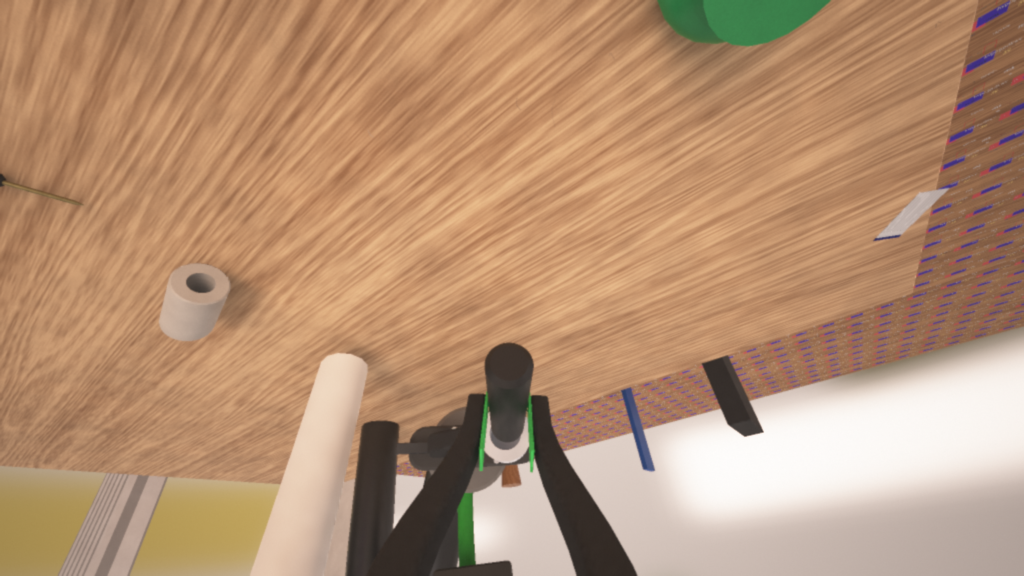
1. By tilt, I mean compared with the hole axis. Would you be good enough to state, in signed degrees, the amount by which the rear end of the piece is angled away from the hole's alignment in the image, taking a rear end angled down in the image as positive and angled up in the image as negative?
-8.7°
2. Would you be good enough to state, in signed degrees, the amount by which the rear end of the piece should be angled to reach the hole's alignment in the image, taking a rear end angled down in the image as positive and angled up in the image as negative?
+8.7°
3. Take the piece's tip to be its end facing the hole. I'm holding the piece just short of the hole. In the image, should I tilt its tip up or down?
Up
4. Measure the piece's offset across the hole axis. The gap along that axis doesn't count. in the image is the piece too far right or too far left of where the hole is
too far right
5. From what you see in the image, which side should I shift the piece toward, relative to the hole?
The left
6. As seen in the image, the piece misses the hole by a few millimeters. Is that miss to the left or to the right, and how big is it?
To the right, 1.4 mm
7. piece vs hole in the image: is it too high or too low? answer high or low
high
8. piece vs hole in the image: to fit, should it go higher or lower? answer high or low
low
